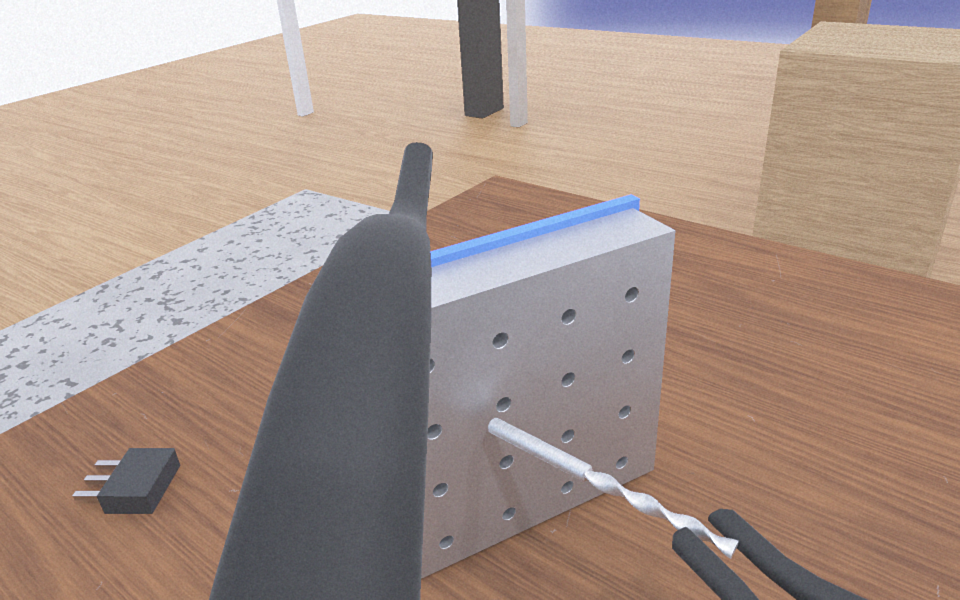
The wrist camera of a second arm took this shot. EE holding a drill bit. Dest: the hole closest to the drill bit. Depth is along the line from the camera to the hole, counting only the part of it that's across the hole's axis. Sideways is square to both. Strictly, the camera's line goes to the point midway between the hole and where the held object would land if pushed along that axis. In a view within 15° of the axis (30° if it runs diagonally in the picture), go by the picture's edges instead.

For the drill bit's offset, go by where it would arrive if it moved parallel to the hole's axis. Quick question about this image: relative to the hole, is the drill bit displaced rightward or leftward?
It's displaced leftward.
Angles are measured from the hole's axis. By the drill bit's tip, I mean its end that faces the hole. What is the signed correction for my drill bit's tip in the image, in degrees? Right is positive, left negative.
19°
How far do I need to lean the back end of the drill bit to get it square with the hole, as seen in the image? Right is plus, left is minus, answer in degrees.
-19°
